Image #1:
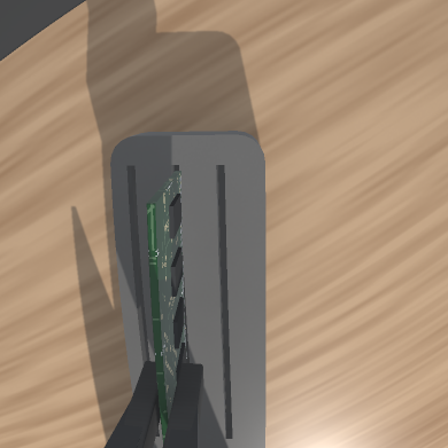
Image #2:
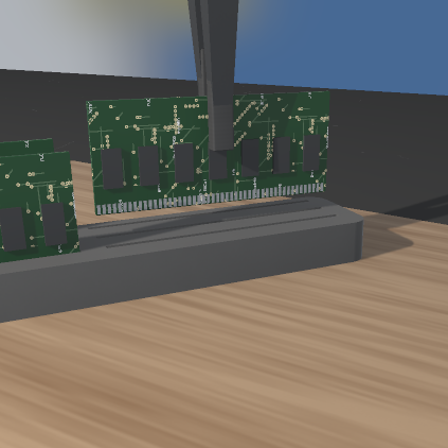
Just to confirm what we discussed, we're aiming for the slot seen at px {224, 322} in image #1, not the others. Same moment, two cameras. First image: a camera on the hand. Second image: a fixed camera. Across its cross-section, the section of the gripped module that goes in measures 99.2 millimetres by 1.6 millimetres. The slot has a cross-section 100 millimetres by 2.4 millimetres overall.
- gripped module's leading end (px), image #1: (182,335)
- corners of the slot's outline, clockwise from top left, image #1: (216,171), (224,171), (232,435), (225,435)
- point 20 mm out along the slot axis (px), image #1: (222,356)
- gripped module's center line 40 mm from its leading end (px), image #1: (165,419)
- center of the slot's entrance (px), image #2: (230,229)
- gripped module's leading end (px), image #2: (218,202)
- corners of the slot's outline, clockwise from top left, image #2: (109,245), (332,214), (335,216), (111,247)
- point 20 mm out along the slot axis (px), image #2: (229,180)
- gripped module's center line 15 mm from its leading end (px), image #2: (217,165)
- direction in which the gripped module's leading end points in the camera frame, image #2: [-0.03, 0.91, 0.41]
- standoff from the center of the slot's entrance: 8.3 mm
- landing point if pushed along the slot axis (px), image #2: (218,222)
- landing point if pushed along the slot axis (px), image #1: (185,322)
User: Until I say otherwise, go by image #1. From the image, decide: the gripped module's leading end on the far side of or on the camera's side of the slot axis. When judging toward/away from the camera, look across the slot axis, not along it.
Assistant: far side
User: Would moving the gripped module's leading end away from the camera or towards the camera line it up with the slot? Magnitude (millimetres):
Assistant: towards, 1.9 mm
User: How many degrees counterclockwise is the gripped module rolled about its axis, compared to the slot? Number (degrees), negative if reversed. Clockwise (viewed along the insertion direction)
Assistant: -1
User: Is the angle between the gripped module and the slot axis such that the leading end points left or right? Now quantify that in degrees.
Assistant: left, 1°
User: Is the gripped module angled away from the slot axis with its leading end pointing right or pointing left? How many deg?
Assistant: left, 1°
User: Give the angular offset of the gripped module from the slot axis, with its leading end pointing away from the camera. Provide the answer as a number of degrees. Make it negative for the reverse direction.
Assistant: 1
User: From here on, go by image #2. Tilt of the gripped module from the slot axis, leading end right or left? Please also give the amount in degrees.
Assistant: left, 1°
